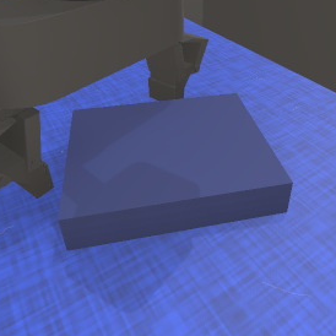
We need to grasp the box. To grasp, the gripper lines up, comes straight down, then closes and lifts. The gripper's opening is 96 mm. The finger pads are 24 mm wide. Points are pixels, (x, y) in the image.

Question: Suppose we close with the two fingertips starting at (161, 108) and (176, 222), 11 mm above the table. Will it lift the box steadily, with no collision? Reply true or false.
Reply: true
